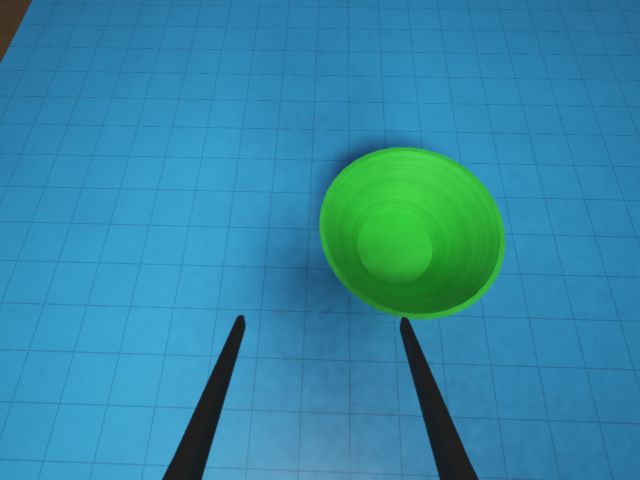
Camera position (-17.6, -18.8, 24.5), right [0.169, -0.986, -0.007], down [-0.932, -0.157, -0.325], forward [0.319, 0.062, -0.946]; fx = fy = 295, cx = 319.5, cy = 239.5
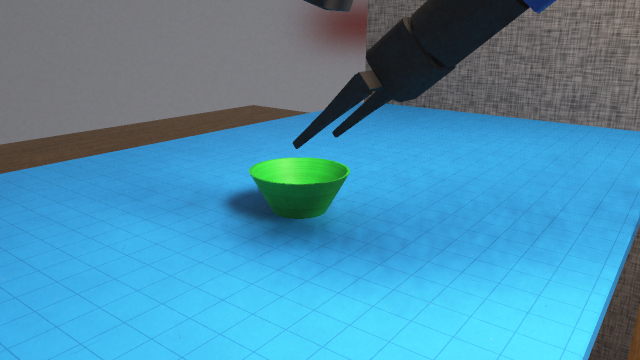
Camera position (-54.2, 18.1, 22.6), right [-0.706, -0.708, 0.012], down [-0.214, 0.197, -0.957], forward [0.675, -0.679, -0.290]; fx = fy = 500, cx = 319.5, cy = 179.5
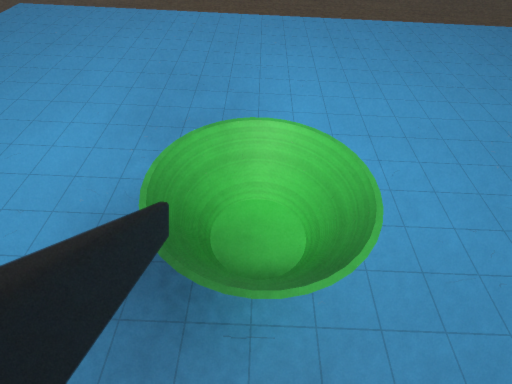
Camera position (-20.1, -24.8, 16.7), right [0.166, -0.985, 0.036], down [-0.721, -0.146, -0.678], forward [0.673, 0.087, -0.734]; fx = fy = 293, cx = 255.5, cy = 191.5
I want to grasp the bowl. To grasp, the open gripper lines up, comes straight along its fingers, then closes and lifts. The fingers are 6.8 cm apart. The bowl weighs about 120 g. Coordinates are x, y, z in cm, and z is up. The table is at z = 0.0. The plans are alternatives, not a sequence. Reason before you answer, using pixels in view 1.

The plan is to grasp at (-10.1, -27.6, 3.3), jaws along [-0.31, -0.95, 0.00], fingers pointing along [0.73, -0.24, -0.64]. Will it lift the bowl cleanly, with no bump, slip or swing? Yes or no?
Open fingertips: (413, 237) and (500, 277)
Their height above the table: 3.3 cm
Way in: clear.
The fingers overlap it by 3.6 cm from their tips.
Width at the pads: 1.3 cm
Once gripped, the pads press on it about 30° from head-on.
Weight: about 120 g
Center of mass: (400, 238)
That's more twist than the pads can resist.
Answer: No

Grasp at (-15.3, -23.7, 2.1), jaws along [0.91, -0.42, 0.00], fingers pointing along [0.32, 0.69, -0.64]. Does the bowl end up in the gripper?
Open fingertips: (369, 361) and (416, 282)
Their height above the table: 2.1 cm
Way in: a finger hits the bowl at (478, 299).
Answer: No
